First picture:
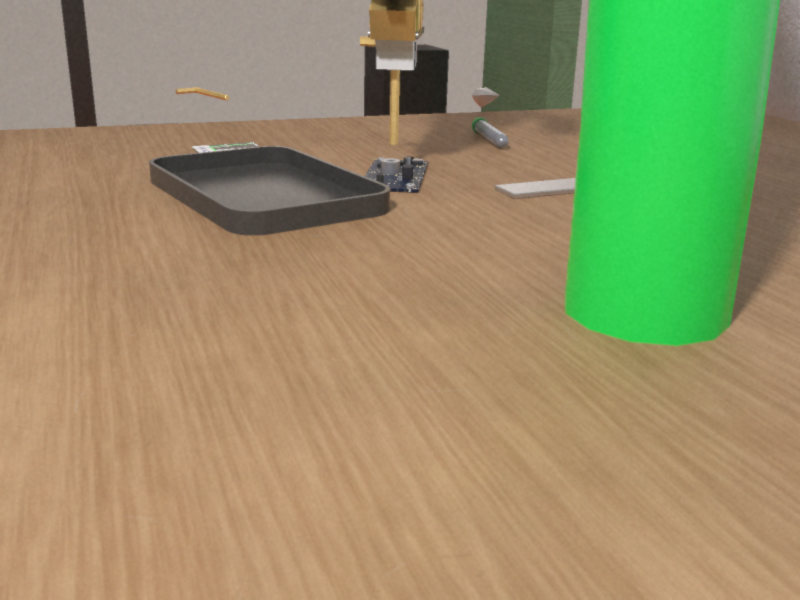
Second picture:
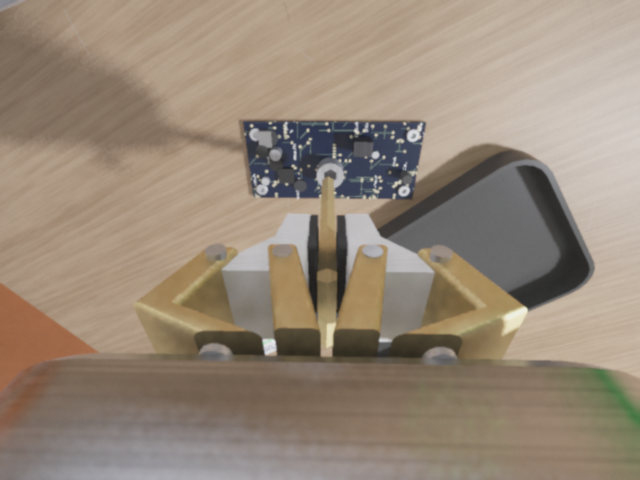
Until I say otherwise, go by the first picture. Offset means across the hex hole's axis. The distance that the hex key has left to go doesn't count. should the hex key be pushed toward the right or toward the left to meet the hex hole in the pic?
toward the left

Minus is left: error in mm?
1.7 mm

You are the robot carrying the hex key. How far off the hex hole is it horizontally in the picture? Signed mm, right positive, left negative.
+1.7 mm

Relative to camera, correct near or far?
Near

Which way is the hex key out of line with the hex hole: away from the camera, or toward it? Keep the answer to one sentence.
It is out of line away from the camera.

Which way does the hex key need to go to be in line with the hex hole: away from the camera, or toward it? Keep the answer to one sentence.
It needs to go toward the camera.
